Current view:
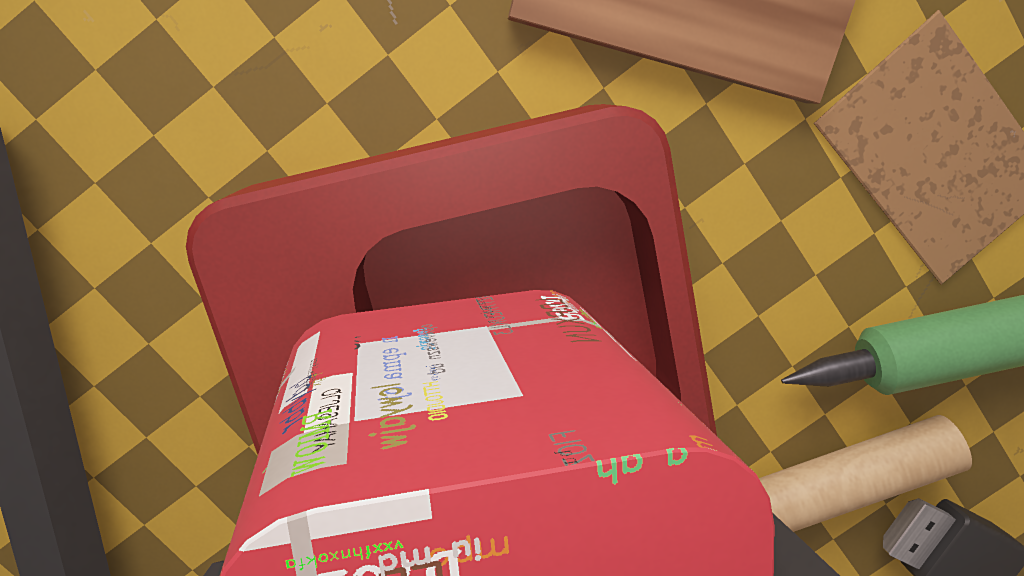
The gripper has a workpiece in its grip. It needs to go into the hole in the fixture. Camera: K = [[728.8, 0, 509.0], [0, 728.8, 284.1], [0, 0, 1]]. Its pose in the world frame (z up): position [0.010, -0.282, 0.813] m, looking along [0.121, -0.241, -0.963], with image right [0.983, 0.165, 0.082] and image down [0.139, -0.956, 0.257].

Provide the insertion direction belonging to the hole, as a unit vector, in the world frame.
[0.00, 0.00, -1.00]
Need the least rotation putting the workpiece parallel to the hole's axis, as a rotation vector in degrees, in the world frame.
[2, -6, 0]
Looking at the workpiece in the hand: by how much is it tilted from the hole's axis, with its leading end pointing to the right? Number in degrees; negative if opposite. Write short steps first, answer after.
Leading end at (455, 444)
30 mm back along its center line: (482, 553)
If it were straight, that would be at (457, 558)
The difference has a component of 25.2 px to the right
At about 8.13 px/mm, that's 25.2 / 8.13 = 3.1 mm
Its back end leans asin(3.1 / 30) = 6° that way, so its leading end points to the left
=> -6
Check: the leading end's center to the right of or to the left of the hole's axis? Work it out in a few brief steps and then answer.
Leading end at (455, 444), hole at (523, 352)
Gap along the axis ≈ 12.7 mm
Pushed straight in, it lands at (454, 411)
Its miss has a component of 76.6 px to the left
Scale that way ≈ 5.61 px/mm
Offset = 76.6 / 5.61 = 13.7 mm
=> left
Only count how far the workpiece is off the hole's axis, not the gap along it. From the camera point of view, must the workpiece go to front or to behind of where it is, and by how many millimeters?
To front, 9.3 mm
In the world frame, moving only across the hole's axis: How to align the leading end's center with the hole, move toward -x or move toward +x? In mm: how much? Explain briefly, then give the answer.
Move to the right ≈ 13.7 mm, along [0.96, 0.29, 0.00]
Move further from the camera ≈ -9.3 mm, along [0.29, -0.96, 0.00]
x: 13.7 × 0.96 + -9.3 × 0.29 = 10.5 mm
=> 10.5 mm +x
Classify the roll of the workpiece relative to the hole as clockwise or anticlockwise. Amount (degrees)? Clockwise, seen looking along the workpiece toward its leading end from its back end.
8 deg clockwise
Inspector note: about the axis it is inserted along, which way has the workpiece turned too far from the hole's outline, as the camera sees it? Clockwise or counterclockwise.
clockwise
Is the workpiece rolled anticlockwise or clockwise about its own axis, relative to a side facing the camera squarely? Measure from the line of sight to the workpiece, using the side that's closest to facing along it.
clockwise
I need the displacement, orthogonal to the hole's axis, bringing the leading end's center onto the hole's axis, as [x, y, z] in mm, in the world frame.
[10.4, 12.8, 0.0]
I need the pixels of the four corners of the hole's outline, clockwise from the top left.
(336, 245), (642, 172), (690, 447), (416, 514)
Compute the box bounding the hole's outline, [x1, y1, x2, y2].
[336, 172, 690, 514]
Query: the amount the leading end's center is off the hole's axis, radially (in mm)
16.5
